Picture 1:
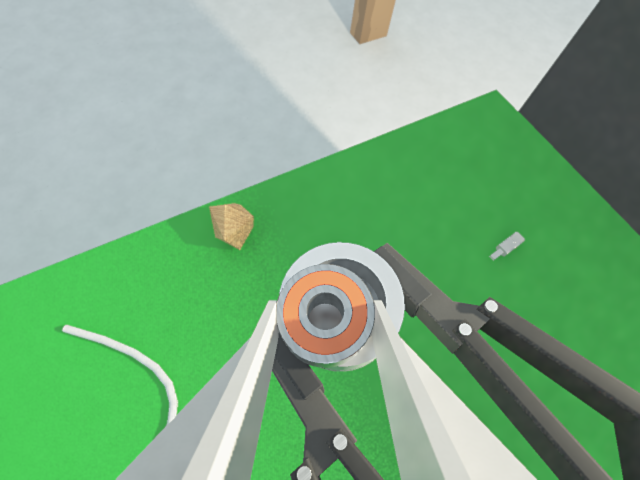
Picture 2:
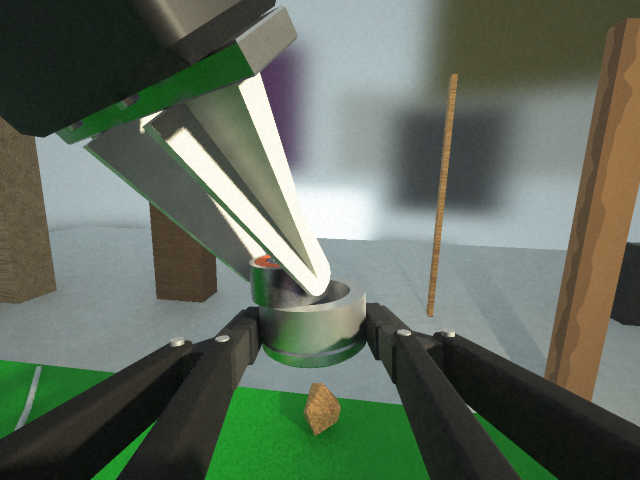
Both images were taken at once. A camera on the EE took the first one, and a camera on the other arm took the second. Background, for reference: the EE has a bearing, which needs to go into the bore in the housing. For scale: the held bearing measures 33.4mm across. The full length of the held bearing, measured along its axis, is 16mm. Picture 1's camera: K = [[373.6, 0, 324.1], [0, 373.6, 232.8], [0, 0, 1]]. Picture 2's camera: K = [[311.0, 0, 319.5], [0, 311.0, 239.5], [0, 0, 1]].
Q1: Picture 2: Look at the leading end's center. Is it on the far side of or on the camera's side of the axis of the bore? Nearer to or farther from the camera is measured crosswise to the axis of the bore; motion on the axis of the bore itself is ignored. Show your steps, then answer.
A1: Picture 2: leading end at (290, 293), bore at (311, 290)
Picture 1: leading end at (325, 320), bore at (341, 300)
Let g be the gap along the axis, d the offset away from picture 2's camera, and s the offset to the right in picture 2
s ≈ -9.8 mm
In picture 2 it looks -0.6 mm out along the axis: 0.95 g + 0.33 d + 0.01 s = -0.6
In picture 1 it looks -4.8 mm across the axis (right is positive): -0.78 d + 0.63 s = -4.8
Solving: g = 0.1 mm, d = -1.8 mm
=> camera's side
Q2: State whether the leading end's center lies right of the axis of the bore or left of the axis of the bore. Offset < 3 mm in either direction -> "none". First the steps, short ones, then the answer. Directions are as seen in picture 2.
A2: Leading end at (290, 293), bore at (311, 290)
Gap along the axis ≈ 0.2 mm
Pushed straight in, it lands at (290, 293)
Its miss has a component of 21.9 px left
Scale that way ≈ 2.24 px/mm
Offset = 21.9 / 2.24 = 9.8 mm
=> left
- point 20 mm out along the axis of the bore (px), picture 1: (343, 284)
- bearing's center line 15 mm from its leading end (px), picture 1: (325, 311)
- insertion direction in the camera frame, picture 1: [0.00, 0.42, 0.91]
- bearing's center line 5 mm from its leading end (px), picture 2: (289, 282)
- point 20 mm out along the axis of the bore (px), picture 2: (309, 247)
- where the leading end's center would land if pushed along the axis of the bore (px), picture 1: (325, 320)
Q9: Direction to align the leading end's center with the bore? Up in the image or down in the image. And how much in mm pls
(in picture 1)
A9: up, 7.7 mm
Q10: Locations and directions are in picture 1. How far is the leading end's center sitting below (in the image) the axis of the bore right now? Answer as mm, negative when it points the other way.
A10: +7.7
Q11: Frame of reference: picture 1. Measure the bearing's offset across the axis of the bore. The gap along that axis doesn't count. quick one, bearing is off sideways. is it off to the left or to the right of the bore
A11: to the left
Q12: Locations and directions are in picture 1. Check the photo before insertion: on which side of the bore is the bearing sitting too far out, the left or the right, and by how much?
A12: The left, 6.2 mm
